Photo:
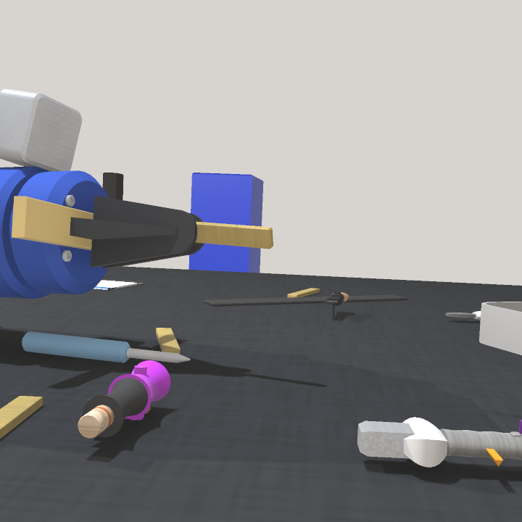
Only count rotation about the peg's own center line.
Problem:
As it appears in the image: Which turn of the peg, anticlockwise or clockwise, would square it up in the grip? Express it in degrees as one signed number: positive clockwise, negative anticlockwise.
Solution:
25.1
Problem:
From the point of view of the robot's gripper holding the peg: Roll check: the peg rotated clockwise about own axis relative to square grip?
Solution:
Yes
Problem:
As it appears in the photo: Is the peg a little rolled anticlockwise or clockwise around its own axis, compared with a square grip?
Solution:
Anticlockwise
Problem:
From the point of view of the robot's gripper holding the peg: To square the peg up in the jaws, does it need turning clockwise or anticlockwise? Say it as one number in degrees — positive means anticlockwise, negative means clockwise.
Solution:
25.1
